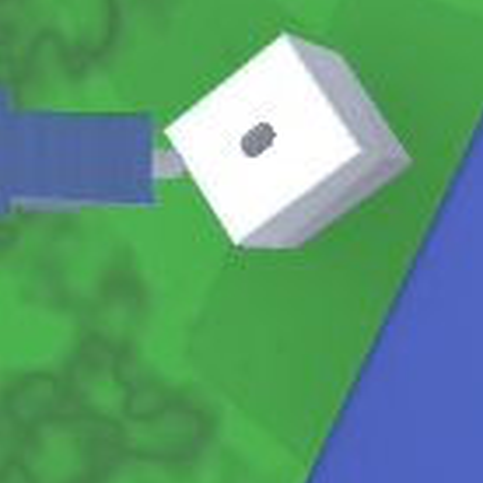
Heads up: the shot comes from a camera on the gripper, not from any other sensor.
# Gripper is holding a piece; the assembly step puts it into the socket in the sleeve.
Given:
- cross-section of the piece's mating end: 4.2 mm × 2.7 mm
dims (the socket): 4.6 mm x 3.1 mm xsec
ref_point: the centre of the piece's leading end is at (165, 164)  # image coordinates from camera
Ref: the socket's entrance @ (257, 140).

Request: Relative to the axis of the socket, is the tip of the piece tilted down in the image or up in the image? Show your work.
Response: Tip at (165, 164)
20 mm back along its center line: (70, 160)
If it were straight, that would be at (62, 148)
The difference has a component of 10.7 px down in the image
At about 11.78 px/mm, that's 10.7 / 11.78 = 0.9 mm
Its tail end leans asin(0.9 / 20) = 3° that way, so its tip points up in the image
Answer: Up
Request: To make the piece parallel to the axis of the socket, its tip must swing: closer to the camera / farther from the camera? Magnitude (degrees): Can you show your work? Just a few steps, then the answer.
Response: Tip at (165, 164)
20 mm back along its center line: (70, 160)
If it were straight, that would be at (62, 148)
The difference has a component of 9.3 px closer to the camera
At about 10.1 px/mm, that's 9.3 / 10.1 = 0.9 mm
Its tail end leans asin(0.9 / 20) = 3° that way, so its tip points farther from the camera
Answer: Closer, 3°
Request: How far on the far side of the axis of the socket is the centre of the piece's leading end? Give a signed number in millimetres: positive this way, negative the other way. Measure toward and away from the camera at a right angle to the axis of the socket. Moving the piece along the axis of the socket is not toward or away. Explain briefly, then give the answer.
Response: Tip at (165, 164), socket at (257, 140)
Gap along the axis ≈ 28.2 mm
Pushed straight in, it lands at (276, 182)
Its miss has a component of 27.0 px closer to the camera
Scale that way ≈ 8.31 px/mm
Offset = 27.0 / 8.31 = 3.2 mm
Answer: -3.2
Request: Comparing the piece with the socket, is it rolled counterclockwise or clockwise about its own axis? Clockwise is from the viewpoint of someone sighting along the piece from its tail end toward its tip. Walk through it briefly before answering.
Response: Across its tip, its midline runs from (164, 150) to (165, 178)
Matched to the socket, that would run from (157, 153) to (172, 176)
So it's rolled about 33° clockwise
Answer: Clockwise
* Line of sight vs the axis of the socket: 23°
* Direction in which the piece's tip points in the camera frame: [0.52, -0.10, 0.85]
